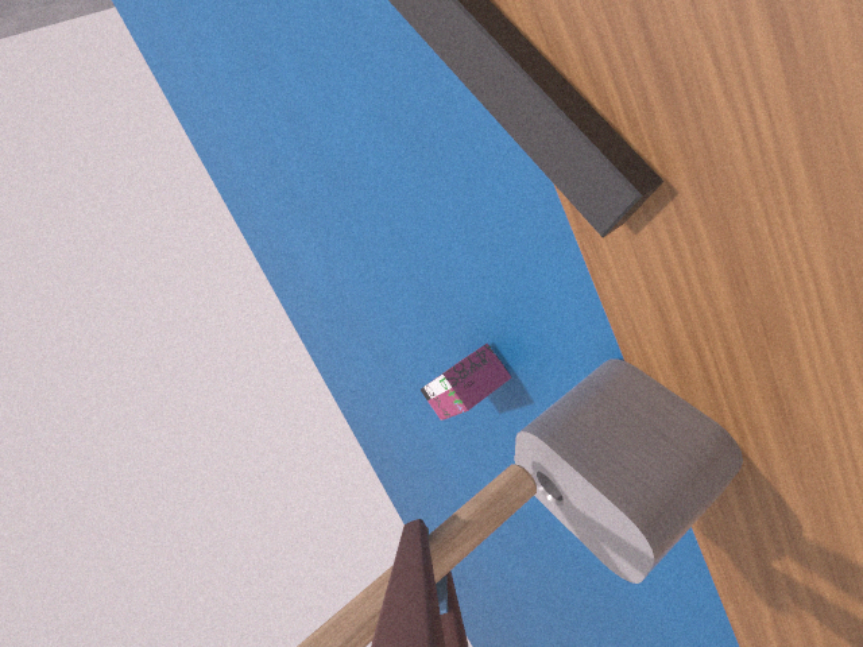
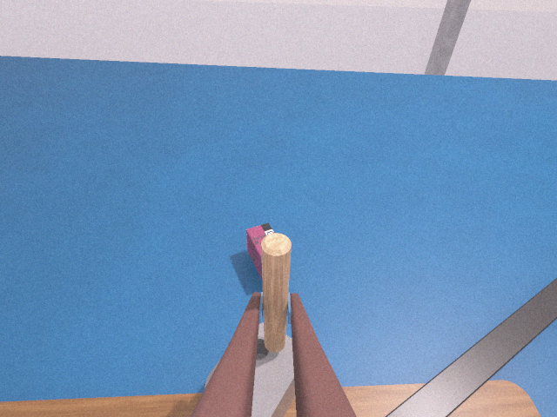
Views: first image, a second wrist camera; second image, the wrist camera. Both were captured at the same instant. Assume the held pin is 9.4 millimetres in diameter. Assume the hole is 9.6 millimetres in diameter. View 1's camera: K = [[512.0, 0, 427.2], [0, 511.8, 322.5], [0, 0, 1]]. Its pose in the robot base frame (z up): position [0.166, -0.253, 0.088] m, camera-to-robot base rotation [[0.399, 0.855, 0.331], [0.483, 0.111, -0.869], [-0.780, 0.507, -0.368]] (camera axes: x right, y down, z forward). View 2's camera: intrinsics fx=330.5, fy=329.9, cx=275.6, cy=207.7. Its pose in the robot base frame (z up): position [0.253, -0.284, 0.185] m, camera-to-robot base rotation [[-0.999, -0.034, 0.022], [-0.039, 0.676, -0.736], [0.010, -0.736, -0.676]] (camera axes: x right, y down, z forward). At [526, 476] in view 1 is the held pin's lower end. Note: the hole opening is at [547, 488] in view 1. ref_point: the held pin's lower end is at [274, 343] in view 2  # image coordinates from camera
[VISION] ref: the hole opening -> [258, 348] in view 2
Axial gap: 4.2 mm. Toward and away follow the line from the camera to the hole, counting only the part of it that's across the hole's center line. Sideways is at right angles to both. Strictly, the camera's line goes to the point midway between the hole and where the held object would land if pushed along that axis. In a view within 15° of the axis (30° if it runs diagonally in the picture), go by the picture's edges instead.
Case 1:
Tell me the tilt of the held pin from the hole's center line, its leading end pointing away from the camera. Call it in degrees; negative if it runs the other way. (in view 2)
0
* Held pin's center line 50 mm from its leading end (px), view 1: [369, 613]
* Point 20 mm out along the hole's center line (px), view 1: [493, 537]
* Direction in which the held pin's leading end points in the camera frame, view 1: [0.78, -0.51, 0.37]
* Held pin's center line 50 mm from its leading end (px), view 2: [275, 278]
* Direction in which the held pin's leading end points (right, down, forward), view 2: [-0.01, 0.74, 0.68]
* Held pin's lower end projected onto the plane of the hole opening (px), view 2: [274, 347]
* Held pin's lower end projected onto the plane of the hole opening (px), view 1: [537, 466]
